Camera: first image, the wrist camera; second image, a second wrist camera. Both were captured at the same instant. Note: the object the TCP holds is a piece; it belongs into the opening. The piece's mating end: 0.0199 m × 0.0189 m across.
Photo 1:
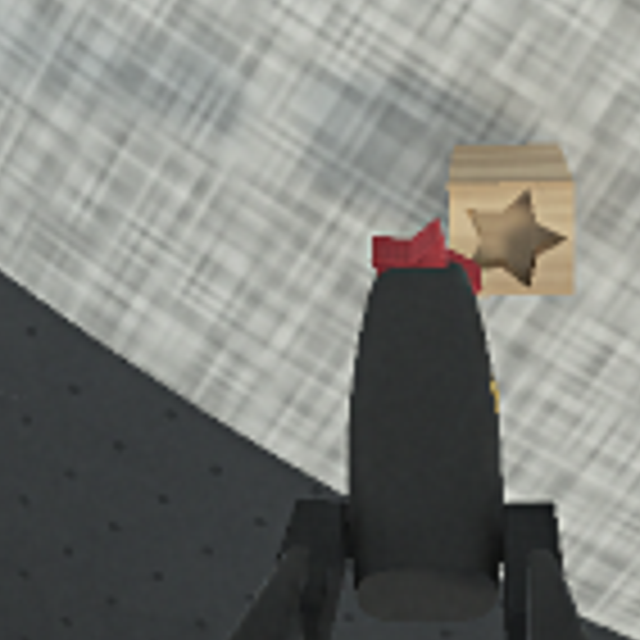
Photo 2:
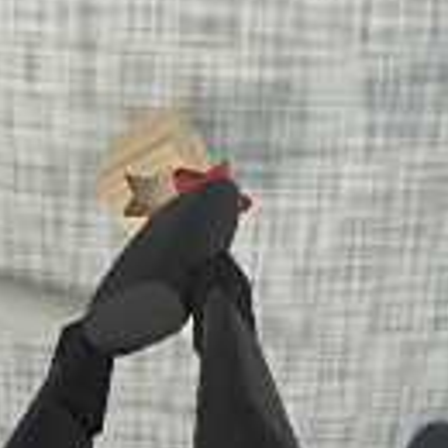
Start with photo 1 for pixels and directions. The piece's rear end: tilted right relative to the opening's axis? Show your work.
Tip at [421, 263]
50 mm back along its center line: [423, 435]
If it were straight, that would be at [400, 369]
The difference has a component of 24.6 px right
At about 7.29 px/mm, that's 24.6 / 7.29 = 3.4 mm
Its rear end leans asin(3.4 / 50) = 4° that way, so its tip points left
Answer: yes

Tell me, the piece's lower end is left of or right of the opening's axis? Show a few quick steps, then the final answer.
Tip at [421, 263], opening at [511, 240]
Gap along the axis ≈ 16.0 mm
Pushed straight in, it lands at [426, 239]
Its miss has a component of 85.6 px left
Scale that way ≈ 5.12 px/mm
Offset = 85.6 / 5.12 = 16.7 mm
Answer: left

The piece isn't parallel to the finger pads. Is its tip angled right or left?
left

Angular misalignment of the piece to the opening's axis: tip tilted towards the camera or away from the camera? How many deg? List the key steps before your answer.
If it were straight, the piece would be seen about 18° from end-on
It's seen about 30° from end-on
Its rear end leans 30 - 18 = 12° away from the camera, so its tip points towards the camera
Answer: towards, 12 degrees

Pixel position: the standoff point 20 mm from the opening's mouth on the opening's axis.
[514, 270]

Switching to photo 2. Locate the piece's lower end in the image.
[210, 194]

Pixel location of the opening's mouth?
[155, 198]

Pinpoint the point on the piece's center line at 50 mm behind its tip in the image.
[172, 257]

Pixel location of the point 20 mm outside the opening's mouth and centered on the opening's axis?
[151, 230]

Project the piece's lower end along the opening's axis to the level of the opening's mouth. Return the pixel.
[209, 170]

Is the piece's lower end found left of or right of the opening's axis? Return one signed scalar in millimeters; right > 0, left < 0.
14.1

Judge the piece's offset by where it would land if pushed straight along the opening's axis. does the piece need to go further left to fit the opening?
yes

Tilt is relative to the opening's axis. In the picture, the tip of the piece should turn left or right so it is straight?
left

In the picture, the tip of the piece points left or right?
right
